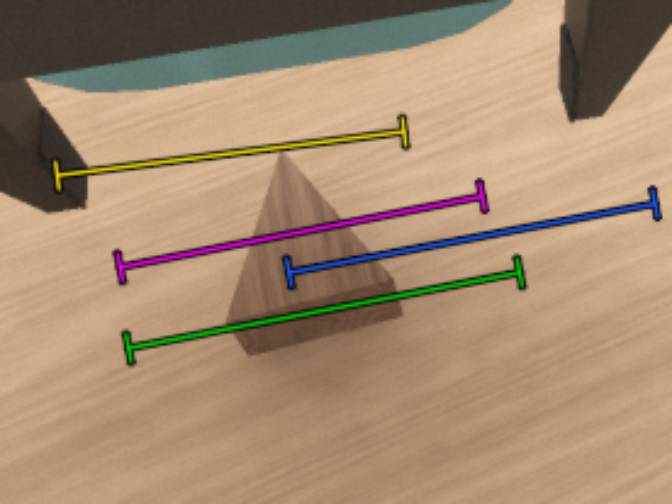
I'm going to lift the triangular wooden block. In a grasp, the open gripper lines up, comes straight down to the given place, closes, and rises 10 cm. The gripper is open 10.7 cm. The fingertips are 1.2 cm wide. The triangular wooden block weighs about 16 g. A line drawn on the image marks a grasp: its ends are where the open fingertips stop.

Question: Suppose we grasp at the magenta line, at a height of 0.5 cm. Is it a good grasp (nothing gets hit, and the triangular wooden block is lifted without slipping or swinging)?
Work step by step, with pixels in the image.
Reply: Open fingertips: (120, 267) and (482, 196)
Way in: clear.
The fingers overlap it by 1.8 cm from their tips.
Width at the pads: 1.9 cm
Once gripped, the pads press on it about 25° from head-on.
Weight: about 16 g
Center of mass: (308, 266), 1.6 cm horizontally from the middle of where it's gripped
The pads can hold that.
Answer: Yes.
